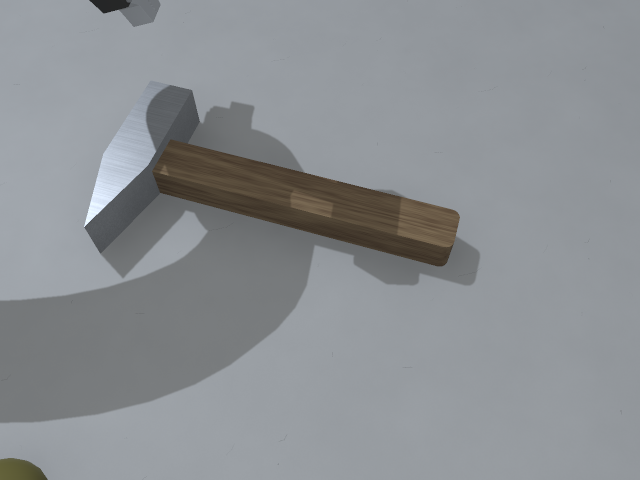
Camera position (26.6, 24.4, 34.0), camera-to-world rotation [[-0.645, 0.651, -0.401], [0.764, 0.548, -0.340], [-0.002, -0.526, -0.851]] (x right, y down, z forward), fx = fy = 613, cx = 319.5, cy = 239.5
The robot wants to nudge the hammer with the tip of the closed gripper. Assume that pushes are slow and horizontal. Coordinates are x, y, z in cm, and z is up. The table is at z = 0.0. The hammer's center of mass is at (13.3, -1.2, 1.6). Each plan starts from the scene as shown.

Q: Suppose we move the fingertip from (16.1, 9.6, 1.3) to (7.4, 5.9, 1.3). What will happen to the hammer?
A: It slides, and turns counterclockwise by about 35° (seen from above).

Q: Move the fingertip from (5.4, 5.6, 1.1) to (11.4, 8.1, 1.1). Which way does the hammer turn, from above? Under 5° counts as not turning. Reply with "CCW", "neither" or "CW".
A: CW

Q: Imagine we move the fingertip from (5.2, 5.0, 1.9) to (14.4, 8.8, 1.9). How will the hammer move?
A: It slides, and turns clockwise by about 40° (seen from above).

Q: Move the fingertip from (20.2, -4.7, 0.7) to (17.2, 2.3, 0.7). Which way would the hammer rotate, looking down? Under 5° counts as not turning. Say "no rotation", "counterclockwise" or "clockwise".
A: counterclockwise

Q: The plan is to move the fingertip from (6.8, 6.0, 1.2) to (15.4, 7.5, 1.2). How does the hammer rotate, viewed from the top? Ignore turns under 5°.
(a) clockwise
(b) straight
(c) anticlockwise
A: a

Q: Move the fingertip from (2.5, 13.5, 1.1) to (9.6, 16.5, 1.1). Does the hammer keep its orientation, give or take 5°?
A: No
